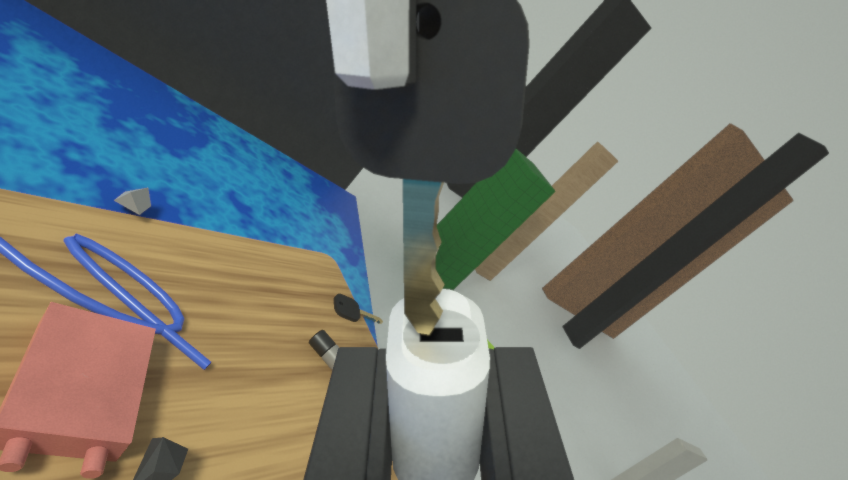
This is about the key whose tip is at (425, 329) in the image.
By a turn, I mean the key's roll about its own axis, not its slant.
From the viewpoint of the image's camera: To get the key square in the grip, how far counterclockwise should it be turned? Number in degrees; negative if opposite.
-26
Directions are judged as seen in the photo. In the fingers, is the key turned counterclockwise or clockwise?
counterclockwise
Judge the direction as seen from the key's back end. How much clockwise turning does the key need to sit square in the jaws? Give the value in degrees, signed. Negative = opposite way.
26
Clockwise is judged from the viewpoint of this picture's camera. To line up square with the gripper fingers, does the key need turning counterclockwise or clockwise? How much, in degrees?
clockwise, 26°
